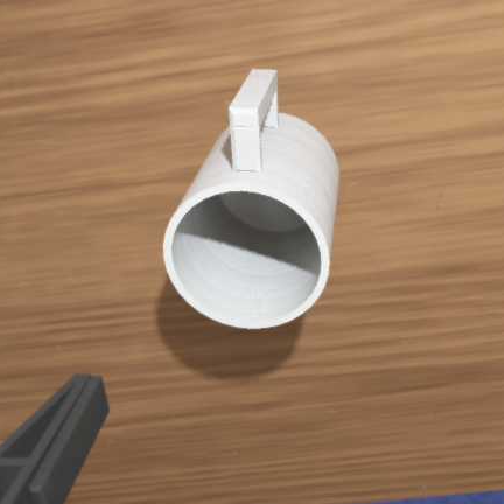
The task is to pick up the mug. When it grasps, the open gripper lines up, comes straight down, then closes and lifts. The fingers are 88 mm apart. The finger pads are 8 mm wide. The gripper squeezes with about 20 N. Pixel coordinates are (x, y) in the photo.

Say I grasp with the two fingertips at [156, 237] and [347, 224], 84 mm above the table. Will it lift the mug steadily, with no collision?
Yes
